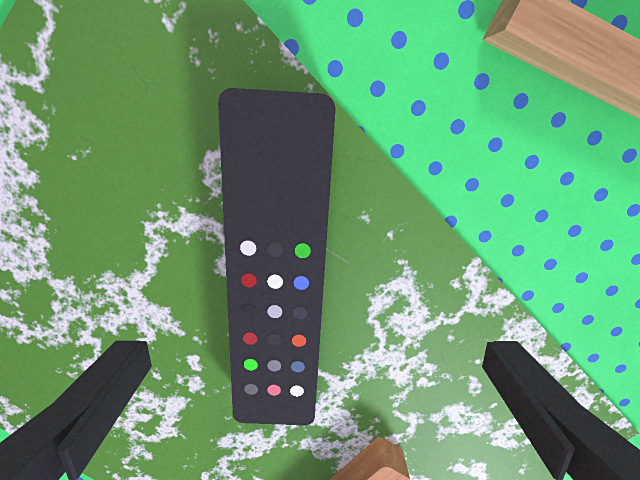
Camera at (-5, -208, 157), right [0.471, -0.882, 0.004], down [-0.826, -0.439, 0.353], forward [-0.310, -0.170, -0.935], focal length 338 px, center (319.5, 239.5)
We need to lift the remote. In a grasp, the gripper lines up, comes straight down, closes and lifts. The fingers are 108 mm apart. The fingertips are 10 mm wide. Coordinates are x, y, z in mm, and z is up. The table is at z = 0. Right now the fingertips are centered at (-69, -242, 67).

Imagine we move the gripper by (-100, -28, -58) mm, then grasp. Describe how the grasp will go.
The fingers miss it, and close on air.

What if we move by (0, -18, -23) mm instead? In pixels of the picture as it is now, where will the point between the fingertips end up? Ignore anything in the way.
(358, 333)

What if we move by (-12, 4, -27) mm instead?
(295, 328)

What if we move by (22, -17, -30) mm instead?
(382, 278)
